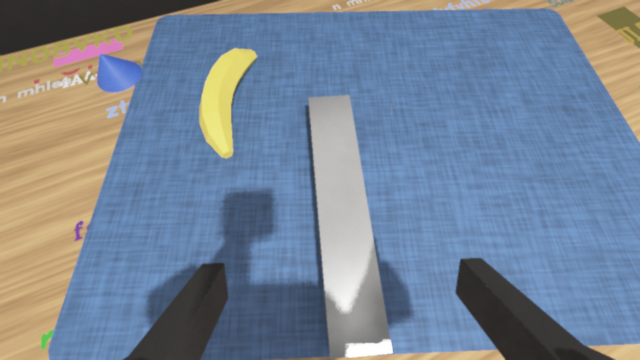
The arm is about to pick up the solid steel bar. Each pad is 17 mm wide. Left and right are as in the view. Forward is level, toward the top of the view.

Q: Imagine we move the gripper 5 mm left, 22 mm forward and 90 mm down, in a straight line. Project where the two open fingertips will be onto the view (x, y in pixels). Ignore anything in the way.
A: (262, 257) and (388, 255)

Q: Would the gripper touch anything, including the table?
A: No.

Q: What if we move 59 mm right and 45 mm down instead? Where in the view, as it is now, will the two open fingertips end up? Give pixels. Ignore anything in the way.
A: (356, 286) and (523, 283)

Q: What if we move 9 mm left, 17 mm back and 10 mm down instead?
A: (206, 327) and (433, 321)
